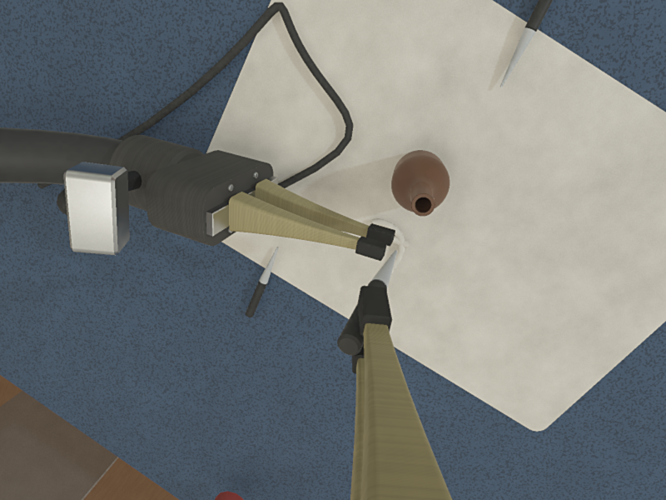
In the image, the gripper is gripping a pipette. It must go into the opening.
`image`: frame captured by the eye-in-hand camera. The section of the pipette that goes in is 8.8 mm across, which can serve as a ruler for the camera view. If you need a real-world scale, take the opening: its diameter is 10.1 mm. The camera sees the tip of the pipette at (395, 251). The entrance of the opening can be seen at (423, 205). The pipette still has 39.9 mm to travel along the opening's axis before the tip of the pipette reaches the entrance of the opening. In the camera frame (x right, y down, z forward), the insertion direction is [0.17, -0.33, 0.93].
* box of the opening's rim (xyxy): [414, 197, 431, 213]
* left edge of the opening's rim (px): (414, 204)
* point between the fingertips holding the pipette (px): (367, 315)
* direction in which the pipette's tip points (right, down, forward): [0.33, -0.40, 0.86]
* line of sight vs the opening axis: 13 degrees
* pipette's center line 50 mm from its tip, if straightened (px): (392, 289)
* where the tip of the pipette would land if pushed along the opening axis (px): (397, 231)
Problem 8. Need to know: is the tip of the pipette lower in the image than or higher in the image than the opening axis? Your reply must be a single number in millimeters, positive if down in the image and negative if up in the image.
17
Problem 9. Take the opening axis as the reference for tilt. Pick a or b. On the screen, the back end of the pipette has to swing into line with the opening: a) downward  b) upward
b
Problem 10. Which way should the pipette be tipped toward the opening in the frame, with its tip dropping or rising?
dropping
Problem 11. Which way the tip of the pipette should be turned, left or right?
It should be turned to the left.
